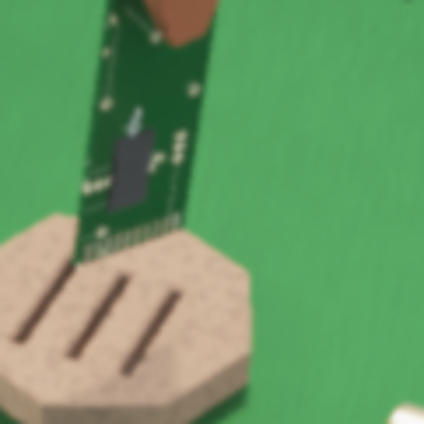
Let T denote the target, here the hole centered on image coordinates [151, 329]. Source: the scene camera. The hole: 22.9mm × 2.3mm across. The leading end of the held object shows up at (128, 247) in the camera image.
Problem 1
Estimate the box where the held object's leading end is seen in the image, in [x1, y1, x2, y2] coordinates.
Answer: [70, 225, 183, 269]

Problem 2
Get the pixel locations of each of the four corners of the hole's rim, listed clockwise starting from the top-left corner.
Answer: (172, 286), (184, 290), (130, 374), (117, 370)

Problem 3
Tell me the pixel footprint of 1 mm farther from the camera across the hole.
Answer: 4.0

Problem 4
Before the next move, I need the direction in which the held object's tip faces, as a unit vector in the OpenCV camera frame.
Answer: [-0.19, 0.85, 0.49]

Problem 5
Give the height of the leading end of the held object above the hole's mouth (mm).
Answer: 16.4

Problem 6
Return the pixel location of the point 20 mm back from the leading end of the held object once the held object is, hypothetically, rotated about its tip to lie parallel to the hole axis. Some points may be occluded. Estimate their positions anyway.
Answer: (131, 151)

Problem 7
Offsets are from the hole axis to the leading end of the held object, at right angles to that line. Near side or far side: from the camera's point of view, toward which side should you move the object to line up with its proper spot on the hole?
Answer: Near side

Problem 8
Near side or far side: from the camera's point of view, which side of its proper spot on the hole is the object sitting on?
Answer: Far side

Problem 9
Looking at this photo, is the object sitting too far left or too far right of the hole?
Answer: It's sitting too far left.

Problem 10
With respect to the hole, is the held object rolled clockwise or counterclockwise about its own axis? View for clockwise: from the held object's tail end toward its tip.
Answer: clockwise

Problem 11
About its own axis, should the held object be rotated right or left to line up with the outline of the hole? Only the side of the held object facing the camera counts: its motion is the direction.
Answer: right

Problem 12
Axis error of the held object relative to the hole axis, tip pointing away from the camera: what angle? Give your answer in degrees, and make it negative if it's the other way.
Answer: -6

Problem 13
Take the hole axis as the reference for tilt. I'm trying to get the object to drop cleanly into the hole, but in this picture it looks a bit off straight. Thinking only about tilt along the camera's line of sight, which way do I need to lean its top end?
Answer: Toward the camera
